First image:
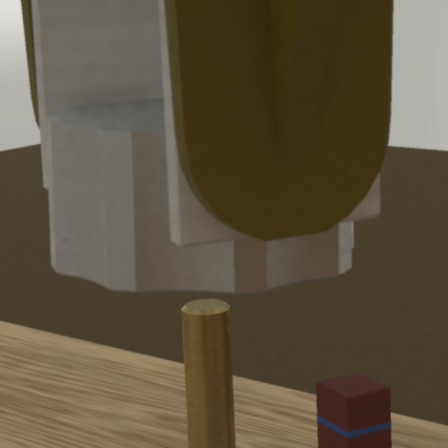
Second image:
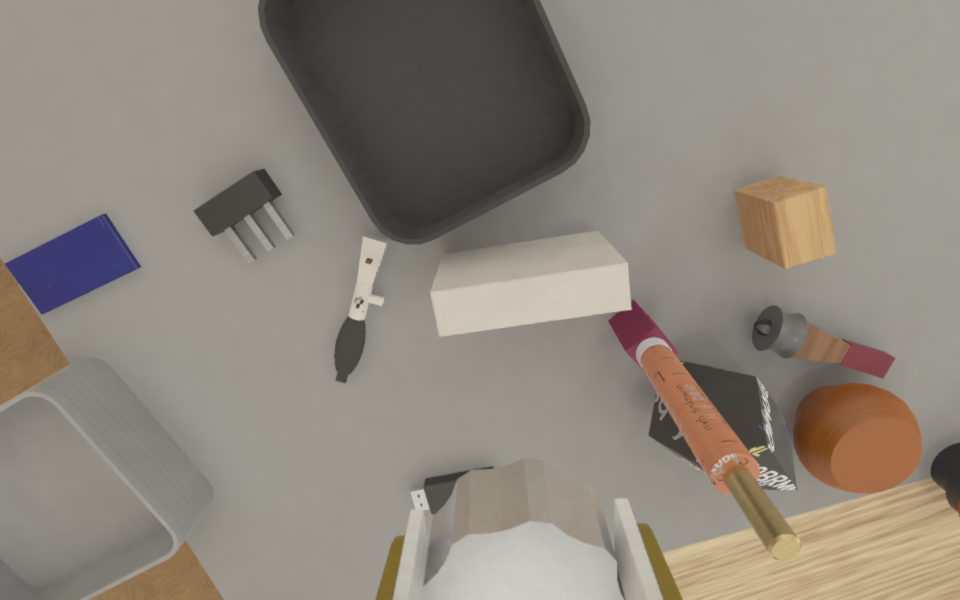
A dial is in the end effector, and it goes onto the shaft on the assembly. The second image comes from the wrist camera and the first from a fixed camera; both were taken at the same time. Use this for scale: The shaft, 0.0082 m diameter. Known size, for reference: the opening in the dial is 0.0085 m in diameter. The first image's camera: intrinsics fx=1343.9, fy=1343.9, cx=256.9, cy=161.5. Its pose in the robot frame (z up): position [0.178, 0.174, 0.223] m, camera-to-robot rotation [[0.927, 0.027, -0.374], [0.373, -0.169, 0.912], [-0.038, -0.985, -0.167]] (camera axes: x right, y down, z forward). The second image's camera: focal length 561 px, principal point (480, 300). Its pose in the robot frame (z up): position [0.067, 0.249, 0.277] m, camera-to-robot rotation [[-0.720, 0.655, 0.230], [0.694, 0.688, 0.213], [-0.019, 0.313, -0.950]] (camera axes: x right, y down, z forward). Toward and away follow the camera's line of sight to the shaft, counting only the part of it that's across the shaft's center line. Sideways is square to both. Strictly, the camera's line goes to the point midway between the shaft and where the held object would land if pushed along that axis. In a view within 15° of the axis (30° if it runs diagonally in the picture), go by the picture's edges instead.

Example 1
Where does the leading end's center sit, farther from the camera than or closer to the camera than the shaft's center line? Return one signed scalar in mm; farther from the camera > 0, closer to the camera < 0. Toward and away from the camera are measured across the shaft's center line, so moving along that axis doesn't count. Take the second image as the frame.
-52.0
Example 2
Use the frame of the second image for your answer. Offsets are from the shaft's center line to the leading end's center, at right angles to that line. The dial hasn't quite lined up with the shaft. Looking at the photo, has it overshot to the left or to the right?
It has overshot to the left.
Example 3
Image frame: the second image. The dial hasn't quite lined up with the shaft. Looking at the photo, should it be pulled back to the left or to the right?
It should be pulled back to the right.
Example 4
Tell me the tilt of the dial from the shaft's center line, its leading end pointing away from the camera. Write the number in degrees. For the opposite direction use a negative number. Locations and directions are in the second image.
-2
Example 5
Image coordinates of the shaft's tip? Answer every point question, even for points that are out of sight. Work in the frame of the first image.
(205, 304)
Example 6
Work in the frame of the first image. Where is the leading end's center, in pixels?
(205, 258)
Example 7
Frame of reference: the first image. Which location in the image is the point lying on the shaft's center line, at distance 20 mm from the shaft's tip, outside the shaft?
(200, 188)
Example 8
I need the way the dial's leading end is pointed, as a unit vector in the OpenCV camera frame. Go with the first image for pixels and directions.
[0.01, 0.99, 0.15]
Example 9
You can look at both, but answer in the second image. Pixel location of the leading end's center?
(519, 531)
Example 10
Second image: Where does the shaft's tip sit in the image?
(786, 549)
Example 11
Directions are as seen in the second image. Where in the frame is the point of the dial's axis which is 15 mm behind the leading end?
(524, 596)
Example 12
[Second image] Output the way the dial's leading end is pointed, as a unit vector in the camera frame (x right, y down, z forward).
[0.01, -0.34, 0.94]
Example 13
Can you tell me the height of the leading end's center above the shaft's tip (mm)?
25.7 mm
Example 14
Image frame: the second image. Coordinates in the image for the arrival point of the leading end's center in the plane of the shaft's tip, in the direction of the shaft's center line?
(514, 455)
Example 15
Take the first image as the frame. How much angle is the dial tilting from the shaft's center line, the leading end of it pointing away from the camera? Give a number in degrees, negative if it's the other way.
-1
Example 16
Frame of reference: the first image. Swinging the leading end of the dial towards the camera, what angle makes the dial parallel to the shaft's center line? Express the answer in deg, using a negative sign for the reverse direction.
-1
